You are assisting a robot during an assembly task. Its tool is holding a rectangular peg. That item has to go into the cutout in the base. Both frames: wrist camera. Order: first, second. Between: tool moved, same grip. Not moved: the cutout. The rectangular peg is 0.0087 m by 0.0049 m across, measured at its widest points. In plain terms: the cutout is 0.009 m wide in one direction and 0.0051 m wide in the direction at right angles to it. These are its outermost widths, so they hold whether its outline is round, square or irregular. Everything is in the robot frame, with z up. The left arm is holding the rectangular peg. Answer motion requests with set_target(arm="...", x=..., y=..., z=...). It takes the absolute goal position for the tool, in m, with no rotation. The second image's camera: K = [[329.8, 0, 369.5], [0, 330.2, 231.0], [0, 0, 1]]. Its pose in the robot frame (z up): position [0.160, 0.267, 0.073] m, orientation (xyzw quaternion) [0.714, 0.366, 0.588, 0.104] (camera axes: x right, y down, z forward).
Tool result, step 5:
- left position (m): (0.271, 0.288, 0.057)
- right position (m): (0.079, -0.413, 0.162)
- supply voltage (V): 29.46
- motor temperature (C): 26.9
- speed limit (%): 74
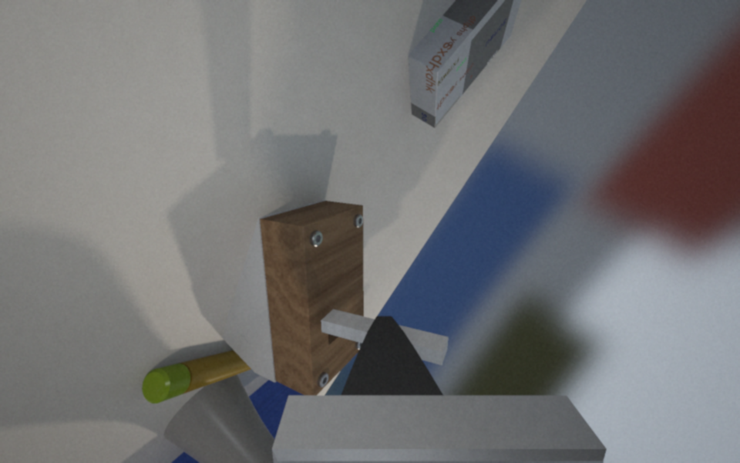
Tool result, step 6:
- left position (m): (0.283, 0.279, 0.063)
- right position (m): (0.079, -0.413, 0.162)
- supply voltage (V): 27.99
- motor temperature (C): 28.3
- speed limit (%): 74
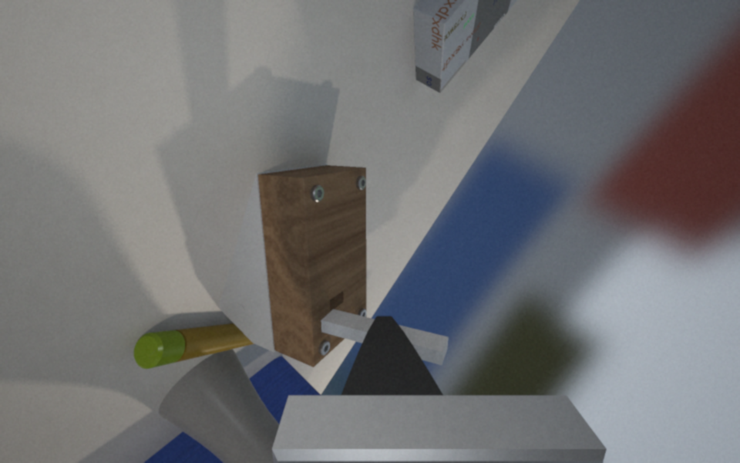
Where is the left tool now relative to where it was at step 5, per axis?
(0.012, -0.009, 0.006)
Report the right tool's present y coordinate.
-0.413 m
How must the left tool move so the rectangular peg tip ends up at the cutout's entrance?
set_target(arm="left", x=0.285, y=0.287, z=0.060)
